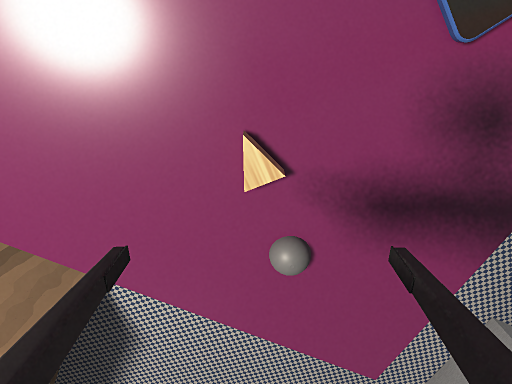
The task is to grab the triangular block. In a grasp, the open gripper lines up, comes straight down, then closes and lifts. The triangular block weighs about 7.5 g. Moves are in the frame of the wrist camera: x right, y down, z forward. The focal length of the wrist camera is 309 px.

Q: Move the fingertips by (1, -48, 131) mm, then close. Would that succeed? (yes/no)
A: yes
